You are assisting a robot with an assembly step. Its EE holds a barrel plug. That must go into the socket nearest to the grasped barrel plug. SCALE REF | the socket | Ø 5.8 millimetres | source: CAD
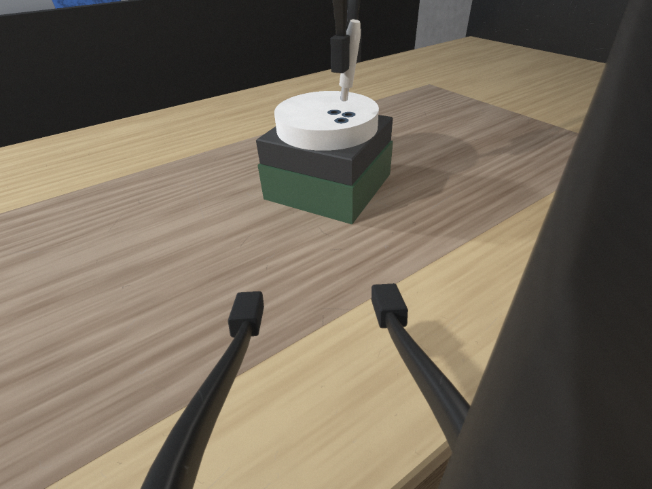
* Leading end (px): (343, 100)
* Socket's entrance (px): (341, 120)
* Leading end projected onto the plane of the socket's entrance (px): (343, 121)

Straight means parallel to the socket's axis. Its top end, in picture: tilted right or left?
right

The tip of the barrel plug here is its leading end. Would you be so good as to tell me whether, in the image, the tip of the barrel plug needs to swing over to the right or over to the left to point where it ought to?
It needs to swing 8° over to the right.

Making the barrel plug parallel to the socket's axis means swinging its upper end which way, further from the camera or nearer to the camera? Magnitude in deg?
7 degrees further
